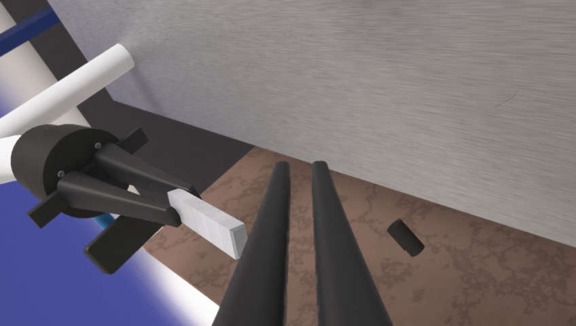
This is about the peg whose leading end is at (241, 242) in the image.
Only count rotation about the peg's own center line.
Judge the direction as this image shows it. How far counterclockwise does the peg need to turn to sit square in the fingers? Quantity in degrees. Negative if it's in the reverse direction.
20.3

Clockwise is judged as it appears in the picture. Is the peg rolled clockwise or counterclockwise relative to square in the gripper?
clockwise

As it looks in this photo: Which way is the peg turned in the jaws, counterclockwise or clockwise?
clockwise

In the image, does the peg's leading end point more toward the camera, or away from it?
toward

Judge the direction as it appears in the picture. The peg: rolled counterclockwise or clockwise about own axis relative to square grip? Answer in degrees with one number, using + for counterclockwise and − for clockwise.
-20.3
